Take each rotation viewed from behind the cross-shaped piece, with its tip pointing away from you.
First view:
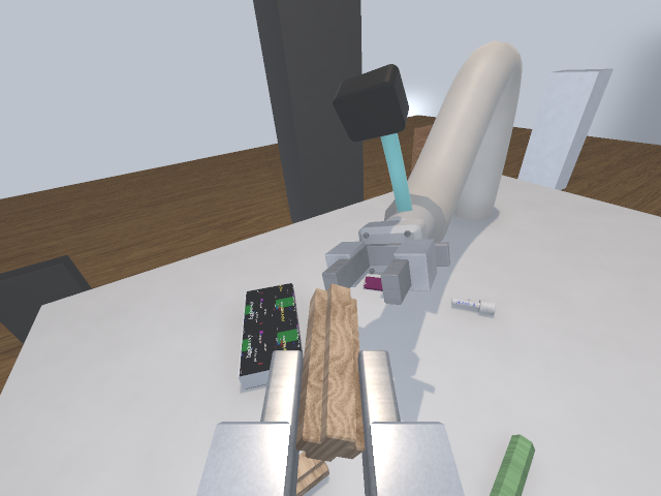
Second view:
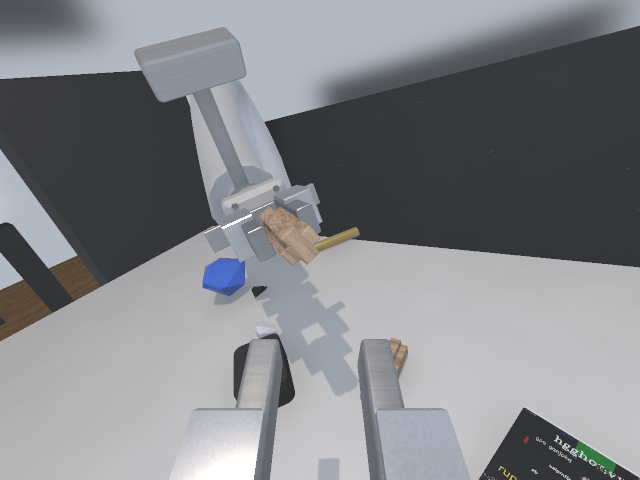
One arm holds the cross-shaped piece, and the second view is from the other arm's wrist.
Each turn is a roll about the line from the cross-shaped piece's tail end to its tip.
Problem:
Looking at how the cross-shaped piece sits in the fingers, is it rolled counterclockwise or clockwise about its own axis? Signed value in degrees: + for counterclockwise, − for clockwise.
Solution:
-20.8
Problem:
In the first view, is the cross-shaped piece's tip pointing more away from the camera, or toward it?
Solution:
away
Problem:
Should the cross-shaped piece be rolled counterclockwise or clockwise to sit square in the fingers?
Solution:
counterclockwise
